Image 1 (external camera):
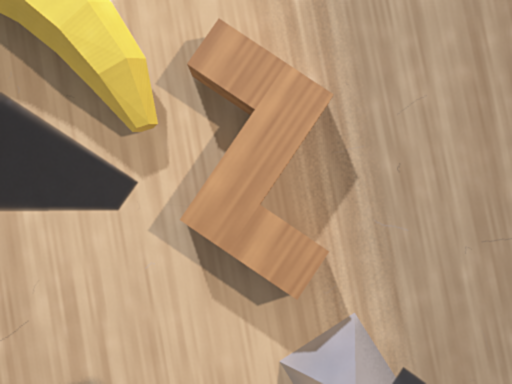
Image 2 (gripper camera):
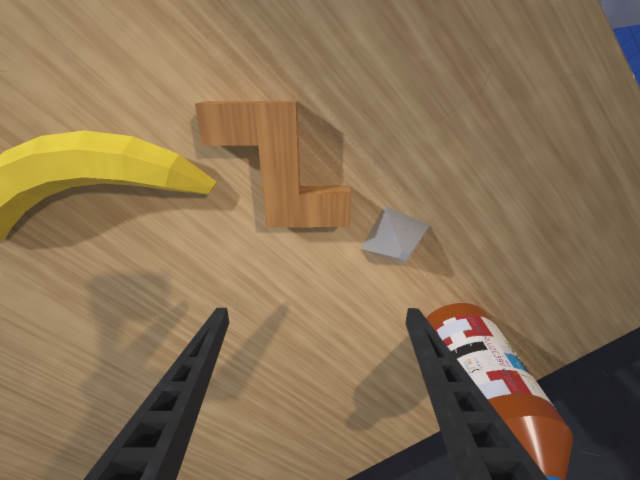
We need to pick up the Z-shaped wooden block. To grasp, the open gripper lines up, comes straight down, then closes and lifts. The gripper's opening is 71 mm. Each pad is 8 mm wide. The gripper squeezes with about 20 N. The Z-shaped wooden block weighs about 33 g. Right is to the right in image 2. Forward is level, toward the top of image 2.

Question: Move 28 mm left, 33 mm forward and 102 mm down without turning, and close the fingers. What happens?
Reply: It's held firmly, and lifts cleanly.
